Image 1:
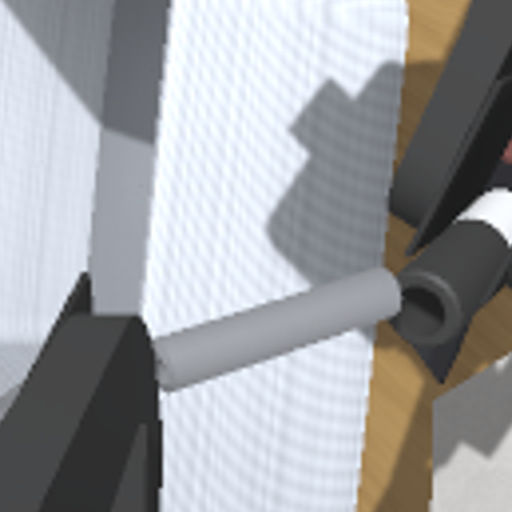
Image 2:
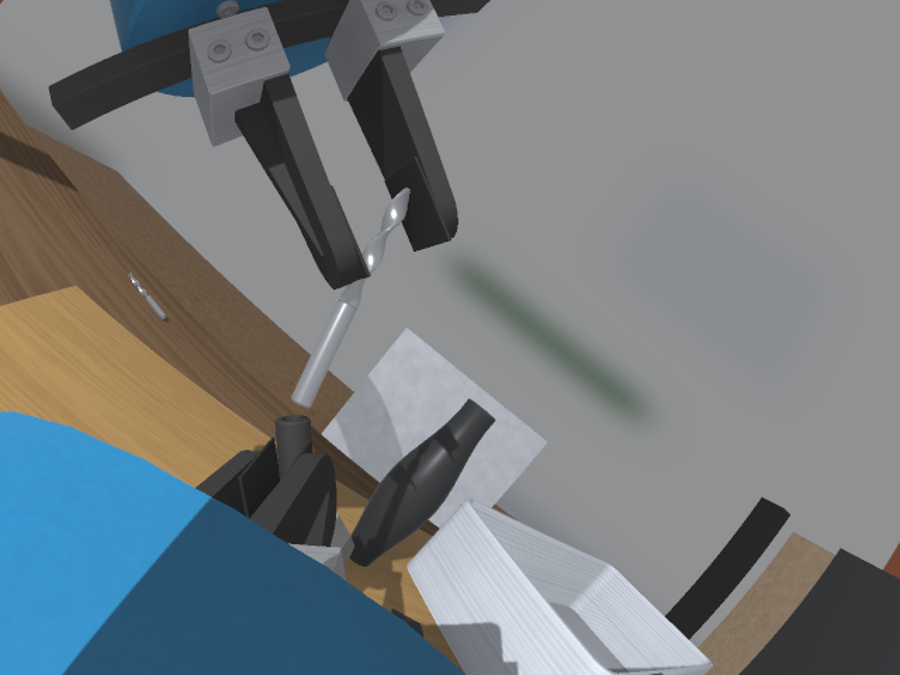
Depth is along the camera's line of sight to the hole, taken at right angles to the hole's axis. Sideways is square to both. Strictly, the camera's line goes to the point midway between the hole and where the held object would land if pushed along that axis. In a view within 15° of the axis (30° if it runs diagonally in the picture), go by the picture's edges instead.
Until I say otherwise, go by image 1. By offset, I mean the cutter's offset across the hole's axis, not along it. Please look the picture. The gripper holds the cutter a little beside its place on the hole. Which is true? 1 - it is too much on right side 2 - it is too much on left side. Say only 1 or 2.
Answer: 2

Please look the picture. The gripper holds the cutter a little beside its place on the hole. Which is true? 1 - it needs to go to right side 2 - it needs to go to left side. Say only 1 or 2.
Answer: 1

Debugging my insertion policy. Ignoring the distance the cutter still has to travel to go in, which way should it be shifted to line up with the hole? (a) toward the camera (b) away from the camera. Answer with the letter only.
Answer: b

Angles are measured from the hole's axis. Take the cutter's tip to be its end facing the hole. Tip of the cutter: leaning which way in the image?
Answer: Right

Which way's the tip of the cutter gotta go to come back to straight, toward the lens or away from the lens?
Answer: Away

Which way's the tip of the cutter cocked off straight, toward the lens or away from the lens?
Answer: Toward

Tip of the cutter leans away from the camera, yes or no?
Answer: No
